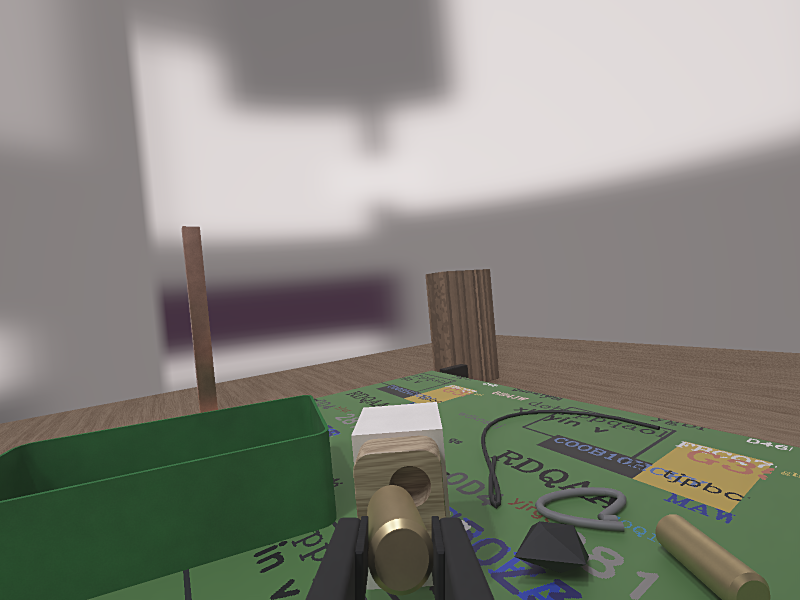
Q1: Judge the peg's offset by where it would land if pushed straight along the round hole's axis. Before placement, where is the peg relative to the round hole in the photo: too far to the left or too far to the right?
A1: It's too far to the left.
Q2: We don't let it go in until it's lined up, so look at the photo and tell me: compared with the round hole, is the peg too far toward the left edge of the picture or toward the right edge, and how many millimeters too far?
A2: Toward the left edge, 8.0 mm
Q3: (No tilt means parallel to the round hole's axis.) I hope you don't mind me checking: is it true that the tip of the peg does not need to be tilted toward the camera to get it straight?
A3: No
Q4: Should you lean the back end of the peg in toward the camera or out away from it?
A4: away
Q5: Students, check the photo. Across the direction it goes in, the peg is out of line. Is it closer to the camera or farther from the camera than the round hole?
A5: Closer
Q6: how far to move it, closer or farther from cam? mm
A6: farther, 4.3 mm
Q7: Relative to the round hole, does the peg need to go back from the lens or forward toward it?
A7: Back from the lens, 4.3 mm.
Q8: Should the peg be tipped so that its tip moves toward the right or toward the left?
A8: Its tip should move toward the right.
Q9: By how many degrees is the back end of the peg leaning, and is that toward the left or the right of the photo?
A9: 6°, toward the right.
